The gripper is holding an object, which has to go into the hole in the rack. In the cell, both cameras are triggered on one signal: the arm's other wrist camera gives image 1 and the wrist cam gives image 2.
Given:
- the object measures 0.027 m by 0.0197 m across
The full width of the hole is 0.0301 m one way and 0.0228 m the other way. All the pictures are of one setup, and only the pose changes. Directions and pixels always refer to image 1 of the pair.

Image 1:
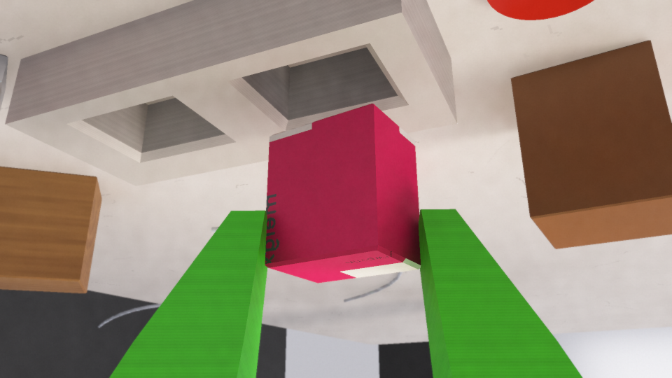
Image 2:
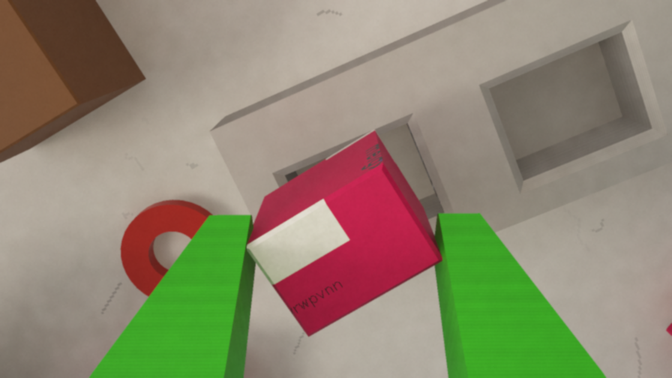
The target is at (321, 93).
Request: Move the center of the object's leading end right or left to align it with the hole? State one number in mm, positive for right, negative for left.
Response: -5
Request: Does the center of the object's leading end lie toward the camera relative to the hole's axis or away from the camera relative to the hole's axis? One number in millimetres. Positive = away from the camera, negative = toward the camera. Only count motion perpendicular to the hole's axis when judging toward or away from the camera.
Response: 2
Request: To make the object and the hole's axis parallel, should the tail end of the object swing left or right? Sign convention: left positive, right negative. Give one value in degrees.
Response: 0.0
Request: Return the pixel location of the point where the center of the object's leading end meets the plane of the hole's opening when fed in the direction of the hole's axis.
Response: (342, 97)

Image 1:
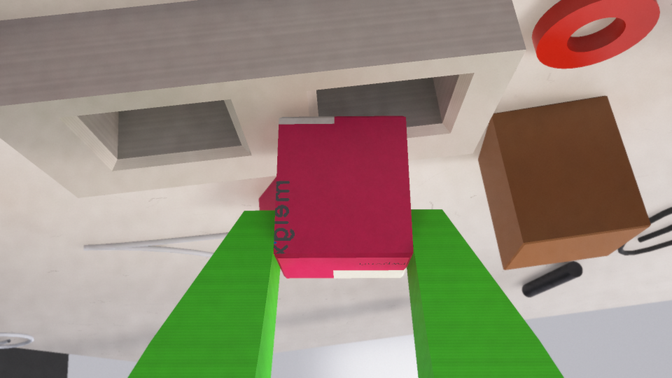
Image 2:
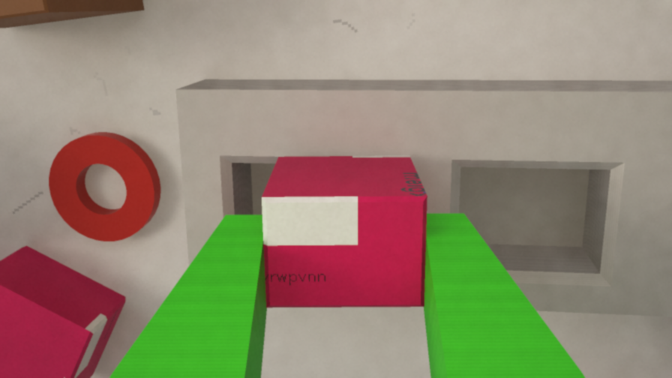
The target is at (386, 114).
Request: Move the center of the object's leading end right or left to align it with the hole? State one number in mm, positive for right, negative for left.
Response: 10
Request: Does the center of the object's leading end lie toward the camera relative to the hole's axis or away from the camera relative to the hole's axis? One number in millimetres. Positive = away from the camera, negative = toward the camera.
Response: 3
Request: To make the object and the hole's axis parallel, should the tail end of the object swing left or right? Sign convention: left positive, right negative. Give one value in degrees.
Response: -6.4
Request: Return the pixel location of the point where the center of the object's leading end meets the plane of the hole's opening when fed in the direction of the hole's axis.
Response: (341, 128)

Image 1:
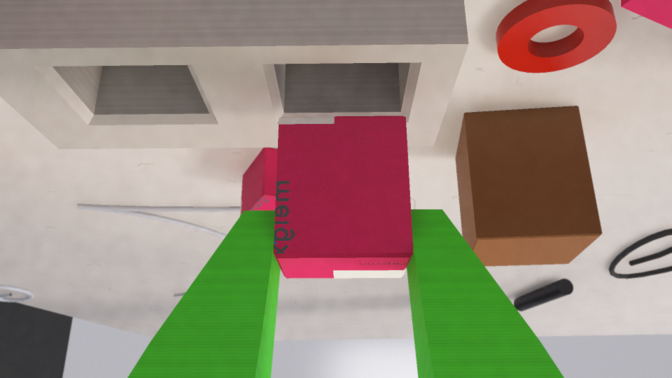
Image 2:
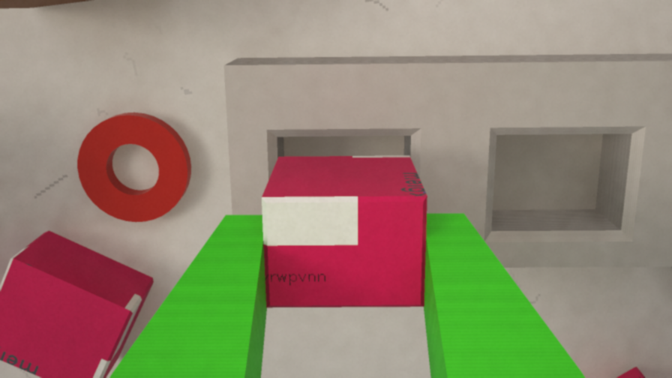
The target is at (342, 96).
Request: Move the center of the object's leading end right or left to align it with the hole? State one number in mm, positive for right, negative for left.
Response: 0
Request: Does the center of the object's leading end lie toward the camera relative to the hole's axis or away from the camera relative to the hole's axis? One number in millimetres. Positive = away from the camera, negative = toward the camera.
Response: 0
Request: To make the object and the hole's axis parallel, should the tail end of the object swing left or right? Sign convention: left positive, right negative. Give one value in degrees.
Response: 0.0
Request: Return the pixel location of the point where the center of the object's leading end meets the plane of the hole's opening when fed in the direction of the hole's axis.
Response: (342, 96)

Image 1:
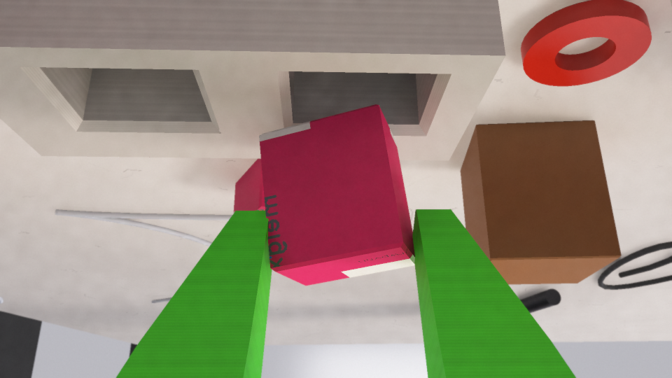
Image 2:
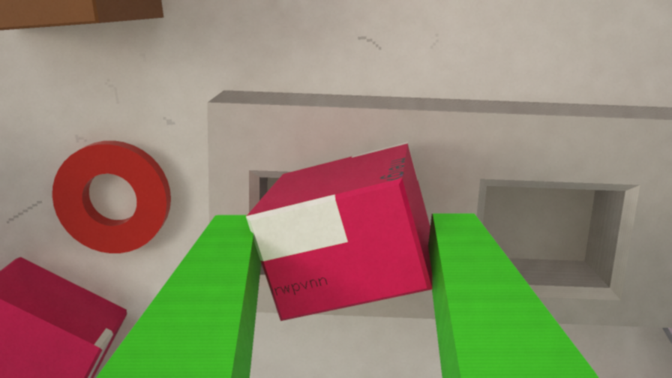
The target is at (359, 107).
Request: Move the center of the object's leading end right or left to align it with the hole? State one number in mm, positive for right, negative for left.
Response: 7
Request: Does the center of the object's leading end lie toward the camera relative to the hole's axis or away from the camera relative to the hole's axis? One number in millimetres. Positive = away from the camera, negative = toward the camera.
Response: 8
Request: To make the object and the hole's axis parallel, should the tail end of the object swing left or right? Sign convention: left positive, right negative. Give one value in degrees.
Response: 7.1
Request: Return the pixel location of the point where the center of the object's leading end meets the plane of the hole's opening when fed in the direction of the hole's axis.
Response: (330, 124)

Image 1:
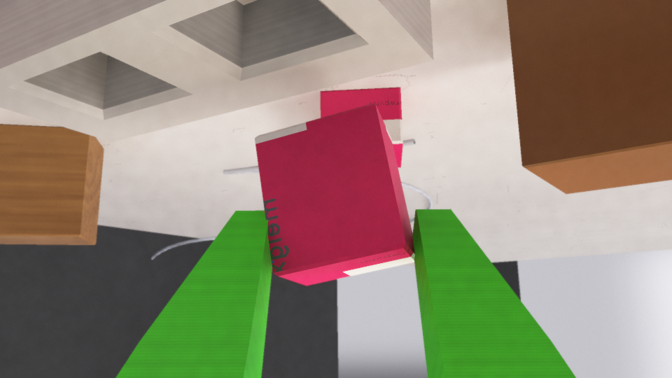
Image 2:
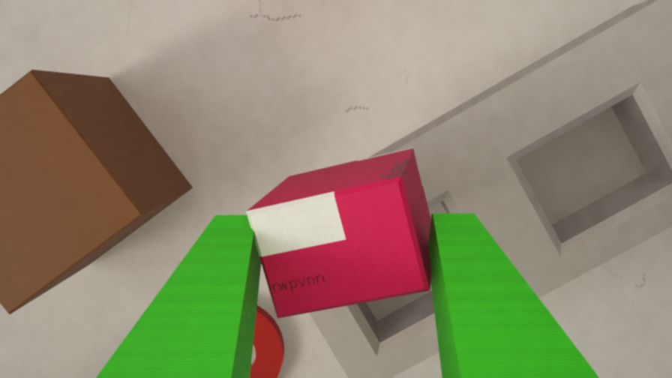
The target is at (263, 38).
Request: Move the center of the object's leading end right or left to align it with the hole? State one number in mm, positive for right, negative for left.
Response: -13
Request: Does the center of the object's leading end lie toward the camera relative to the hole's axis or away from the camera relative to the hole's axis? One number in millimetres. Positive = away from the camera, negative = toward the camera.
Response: 18
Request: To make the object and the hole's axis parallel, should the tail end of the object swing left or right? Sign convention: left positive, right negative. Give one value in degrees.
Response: 8.7
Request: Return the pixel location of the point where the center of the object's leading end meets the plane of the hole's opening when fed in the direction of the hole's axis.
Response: (325, 77)

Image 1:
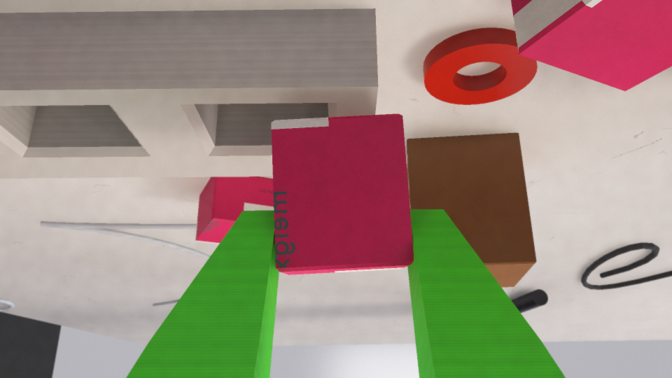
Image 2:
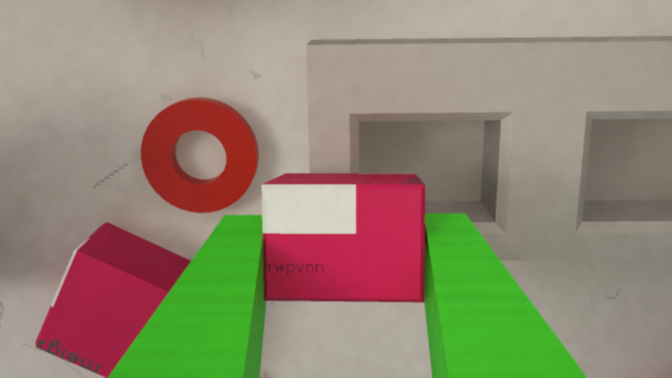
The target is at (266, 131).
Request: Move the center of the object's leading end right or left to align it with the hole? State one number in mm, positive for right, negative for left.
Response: -16
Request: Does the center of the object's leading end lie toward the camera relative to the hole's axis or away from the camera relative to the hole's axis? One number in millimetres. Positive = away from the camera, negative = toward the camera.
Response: -10
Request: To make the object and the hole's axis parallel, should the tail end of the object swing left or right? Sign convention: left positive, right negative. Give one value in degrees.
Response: 3.6
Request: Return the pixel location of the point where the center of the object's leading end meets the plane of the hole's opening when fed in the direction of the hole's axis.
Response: (337, 113)
